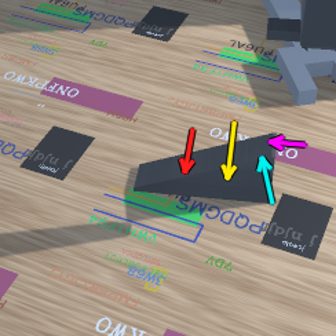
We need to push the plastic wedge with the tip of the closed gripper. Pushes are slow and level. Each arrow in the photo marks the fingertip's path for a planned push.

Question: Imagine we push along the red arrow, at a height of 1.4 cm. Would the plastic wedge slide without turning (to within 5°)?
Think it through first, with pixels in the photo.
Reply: The push goes from (192, 130) to (185, 171).
In the photo, it goes mostly down.
The center of mass is at (223, 171).
The push's line passes left of the center of mass.
Pushing down, left of the center of mass, turns it counterclockwise.
Answer: No
